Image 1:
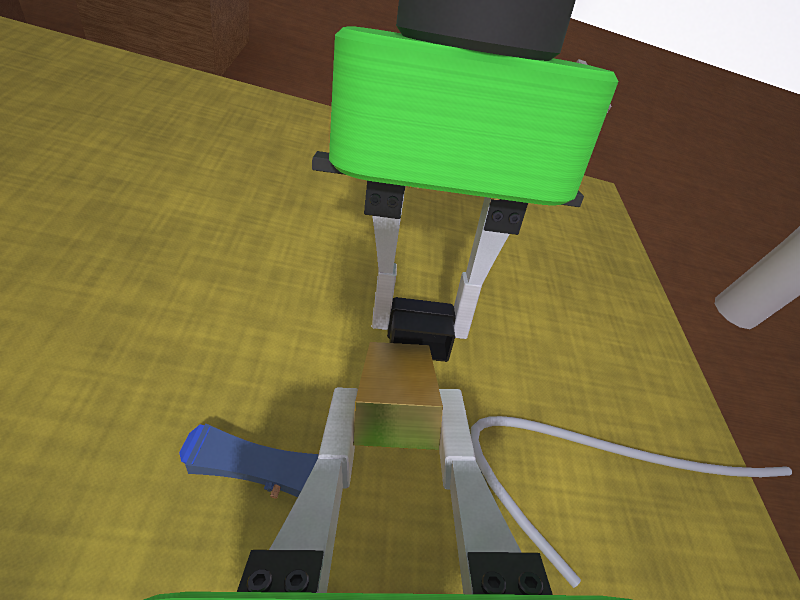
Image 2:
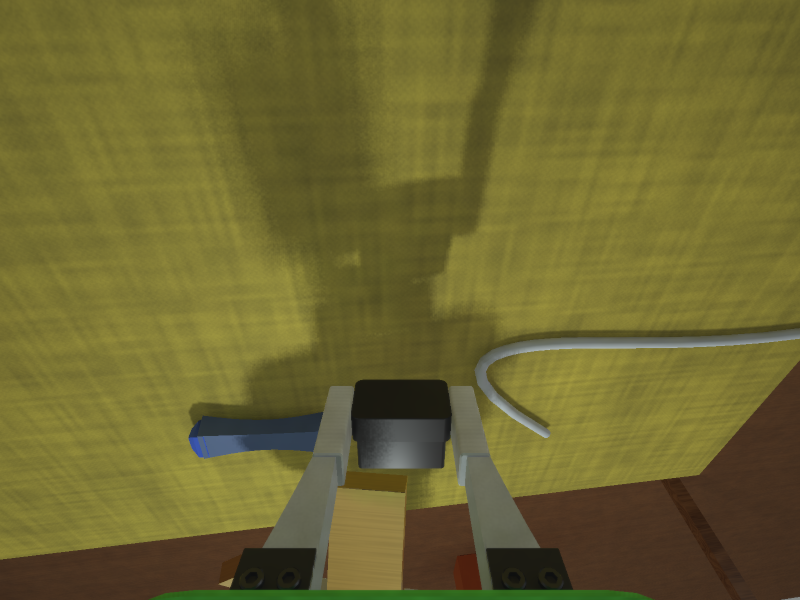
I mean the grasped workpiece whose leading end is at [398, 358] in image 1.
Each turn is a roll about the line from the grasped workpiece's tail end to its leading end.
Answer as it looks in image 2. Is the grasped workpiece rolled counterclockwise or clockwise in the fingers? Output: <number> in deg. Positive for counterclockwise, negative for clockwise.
3

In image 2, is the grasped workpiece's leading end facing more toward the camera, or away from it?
toward

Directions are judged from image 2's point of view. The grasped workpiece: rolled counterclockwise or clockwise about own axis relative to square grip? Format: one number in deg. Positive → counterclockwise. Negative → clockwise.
3
